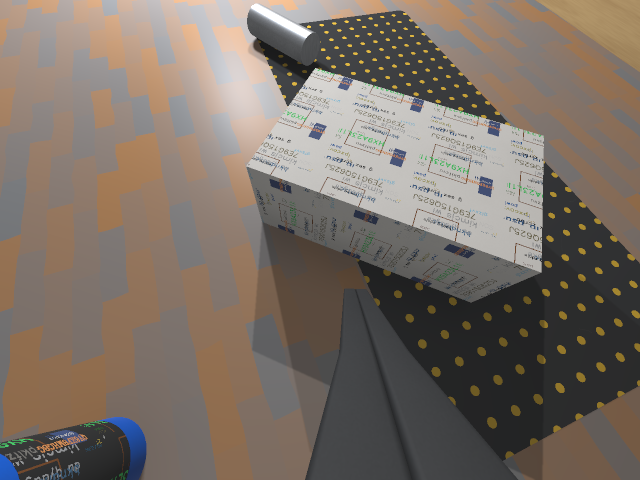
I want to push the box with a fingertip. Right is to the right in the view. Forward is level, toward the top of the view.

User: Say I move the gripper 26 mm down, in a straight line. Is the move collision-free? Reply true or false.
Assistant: true
